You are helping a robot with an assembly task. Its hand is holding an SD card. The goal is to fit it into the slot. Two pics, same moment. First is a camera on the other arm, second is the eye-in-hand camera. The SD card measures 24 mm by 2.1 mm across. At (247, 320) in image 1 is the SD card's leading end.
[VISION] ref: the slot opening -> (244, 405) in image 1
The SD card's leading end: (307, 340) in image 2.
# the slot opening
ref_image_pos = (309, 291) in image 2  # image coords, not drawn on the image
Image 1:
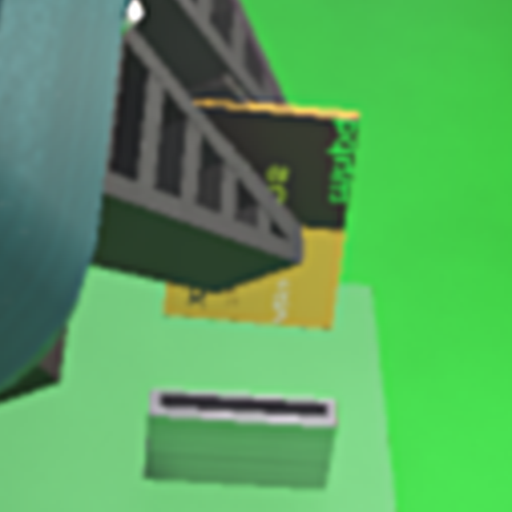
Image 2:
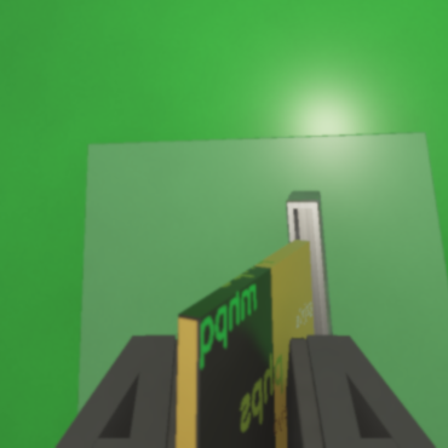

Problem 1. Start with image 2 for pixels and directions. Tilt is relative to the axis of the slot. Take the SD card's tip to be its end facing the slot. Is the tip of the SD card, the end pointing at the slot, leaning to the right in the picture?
Yes
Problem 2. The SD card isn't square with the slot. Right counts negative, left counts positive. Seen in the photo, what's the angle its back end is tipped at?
14.0°
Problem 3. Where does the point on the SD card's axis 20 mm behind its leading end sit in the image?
(247, 418)
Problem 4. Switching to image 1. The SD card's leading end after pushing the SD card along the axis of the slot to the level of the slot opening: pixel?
(236, 405)
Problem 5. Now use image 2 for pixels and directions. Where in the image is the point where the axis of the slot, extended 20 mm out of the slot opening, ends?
(303, 341)
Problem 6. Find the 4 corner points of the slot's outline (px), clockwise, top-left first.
(292, 208), (312, 208), (327, 384), (305, 382)
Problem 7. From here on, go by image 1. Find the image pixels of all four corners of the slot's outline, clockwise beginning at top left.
(158, 392), (328, 402), (329, 418), (158, 407)
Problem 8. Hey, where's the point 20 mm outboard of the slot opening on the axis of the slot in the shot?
(257, 301)
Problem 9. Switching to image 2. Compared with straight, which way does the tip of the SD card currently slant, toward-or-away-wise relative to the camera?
Toward the camera
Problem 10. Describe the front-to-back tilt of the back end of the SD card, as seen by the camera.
Leaning away from the camera
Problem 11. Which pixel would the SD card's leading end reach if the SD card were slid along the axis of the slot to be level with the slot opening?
(311, 299)
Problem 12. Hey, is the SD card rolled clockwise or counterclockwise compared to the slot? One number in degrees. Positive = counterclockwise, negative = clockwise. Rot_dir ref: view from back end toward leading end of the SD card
-2.2
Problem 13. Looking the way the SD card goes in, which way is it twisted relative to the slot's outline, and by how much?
Clockwise, 2.2°
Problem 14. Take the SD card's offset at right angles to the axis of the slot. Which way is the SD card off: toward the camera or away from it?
Away from the camera, 1 mm.
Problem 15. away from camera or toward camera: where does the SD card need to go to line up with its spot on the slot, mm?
toward camera, 1 mm
